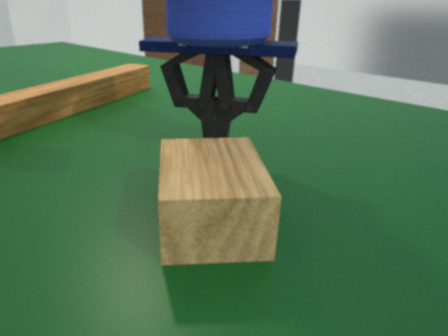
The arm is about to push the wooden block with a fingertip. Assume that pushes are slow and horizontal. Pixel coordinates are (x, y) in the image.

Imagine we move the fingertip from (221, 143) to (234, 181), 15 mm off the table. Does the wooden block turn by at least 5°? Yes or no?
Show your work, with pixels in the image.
In the image, it goes mostly down.
The center of mass is at (211, 192).
The push's line passes right of the center of mass.
Pushing down, right of the center of mass, turns it clockwise.
Answer: Yes
